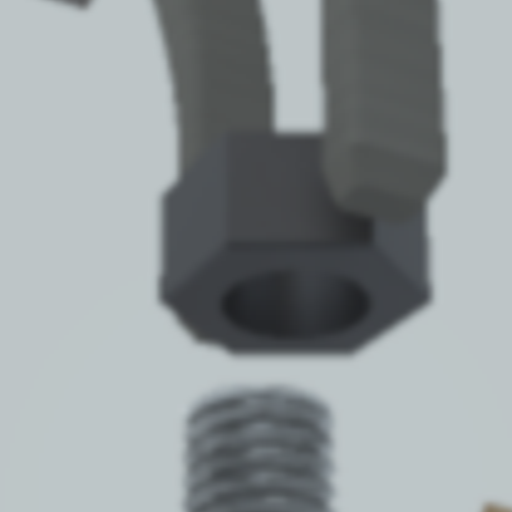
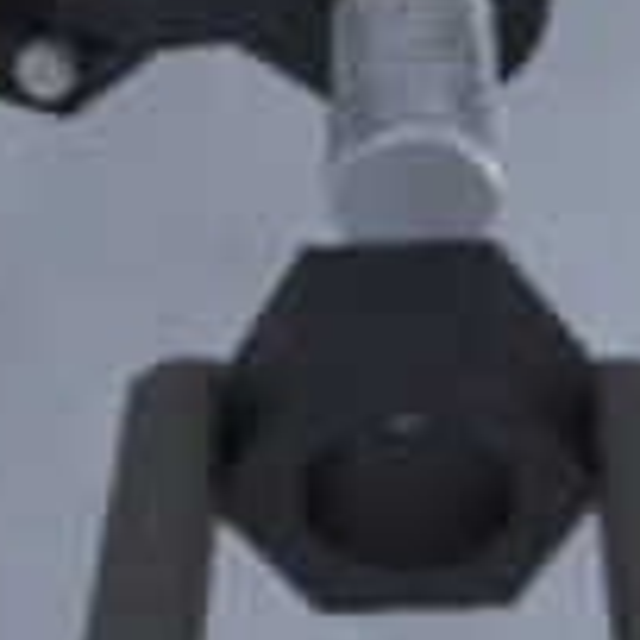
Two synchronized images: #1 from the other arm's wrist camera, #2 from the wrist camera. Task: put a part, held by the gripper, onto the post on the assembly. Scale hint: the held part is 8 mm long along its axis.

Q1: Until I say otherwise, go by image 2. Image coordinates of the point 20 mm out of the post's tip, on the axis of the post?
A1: (416, 525)

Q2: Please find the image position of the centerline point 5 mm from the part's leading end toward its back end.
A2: (406, 436)

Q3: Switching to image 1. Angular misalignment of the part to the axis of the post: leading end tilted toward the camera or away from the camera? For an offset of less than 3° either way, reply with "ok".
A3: ok

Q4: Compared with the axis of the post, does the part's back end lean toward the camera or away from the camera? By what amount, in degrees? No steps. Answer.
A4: 0.1° toward

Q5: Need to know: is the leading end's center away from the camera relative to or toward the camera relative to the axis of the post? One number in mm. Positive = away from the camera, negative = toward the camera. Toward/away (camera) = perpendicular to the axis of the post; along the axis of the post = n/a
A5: 0.9

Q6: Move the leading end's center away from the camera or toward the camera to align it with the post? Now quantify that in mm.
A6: 0.9 mm toward

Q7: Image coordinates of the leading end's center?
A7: (295, 306)

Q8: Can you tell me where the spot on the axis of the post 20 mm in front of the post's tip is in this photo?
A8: (257, 147)

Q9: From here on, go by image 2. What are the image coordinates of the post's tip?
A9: (414, 201)

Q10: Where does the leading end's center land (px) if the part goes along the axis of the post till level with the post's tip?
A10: (407, 238)

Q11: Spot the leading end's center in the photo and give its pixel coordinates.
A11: (407, 355)

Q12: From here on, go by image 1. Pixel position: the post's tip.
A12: (258, 412)

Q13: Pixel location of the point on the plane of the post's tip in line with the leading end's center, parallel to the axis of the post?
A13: (297, 417)

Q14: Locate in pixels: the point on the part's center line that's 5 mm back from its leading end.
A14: (294, 240)

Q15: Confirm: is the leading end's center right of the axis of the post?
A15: yes

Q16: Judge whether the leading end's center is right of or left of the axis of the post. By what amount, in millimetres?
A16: 2.5 mm right
